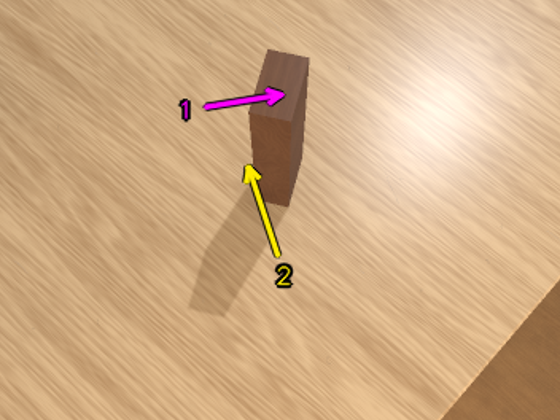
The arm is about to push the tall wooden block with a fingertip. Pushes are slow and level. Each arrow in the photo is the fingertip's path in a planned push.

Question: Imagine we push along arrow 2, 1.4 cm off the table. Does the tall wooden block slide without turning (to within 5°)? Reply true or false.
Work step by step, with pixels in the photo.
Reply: The push goes from (277, 255) to (248, 167).
In the photo, it goes mostly up.
The center of mass is at (279, 138). Projected to the push's height, it's at (279, 166).
The push's line passes left of the center of mass.
Pushing up, left of the center of mass, turns it clockwise.
Answer: false
